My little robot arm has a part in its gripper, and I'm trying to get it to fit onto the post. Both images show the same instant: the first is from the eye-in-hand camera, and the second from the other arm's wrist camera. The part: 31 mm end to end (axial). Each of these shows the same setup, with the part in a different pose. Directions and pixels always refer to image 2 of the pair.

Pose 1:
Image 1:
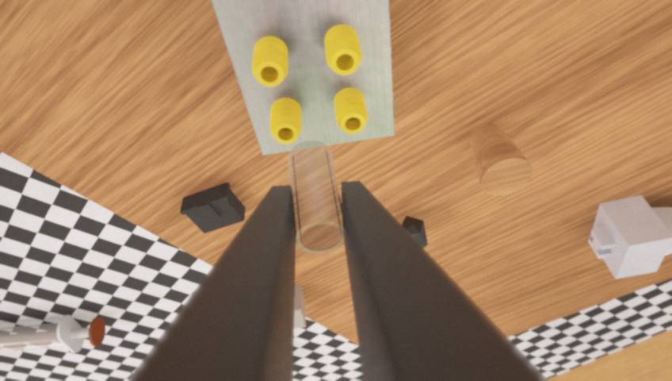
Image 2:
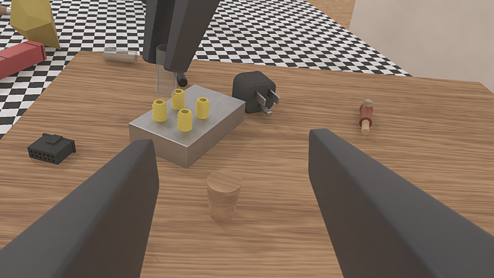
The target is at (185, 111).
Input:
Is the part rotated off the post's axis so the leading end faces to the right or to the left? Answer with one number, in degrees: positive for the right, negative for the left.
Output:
-2.4
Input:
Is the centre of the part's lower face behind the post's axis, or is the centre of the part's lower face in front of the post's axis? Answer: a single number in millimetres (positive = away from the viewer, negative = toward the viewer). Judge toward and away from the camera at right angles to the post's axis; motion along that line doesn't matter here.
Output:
+7
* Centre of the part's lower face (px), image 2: (165, 92)

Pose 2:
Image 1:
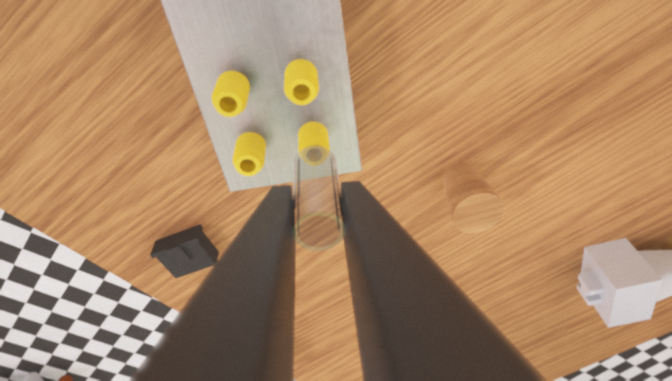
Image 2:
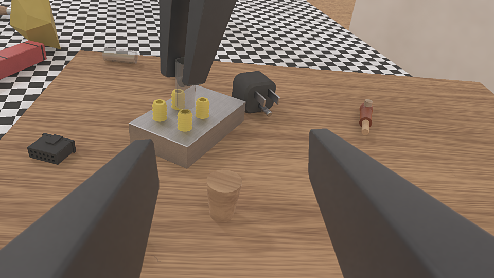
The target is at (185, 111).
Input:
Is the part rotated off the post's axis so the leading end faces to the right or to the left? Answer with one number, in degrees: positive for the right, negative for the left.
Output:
0.0
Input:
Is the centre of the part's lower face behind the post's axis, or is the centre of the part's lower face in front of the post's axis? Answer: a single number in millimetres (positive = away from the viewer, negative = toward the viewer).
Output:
0
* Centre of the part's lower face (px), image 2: (185, 105)
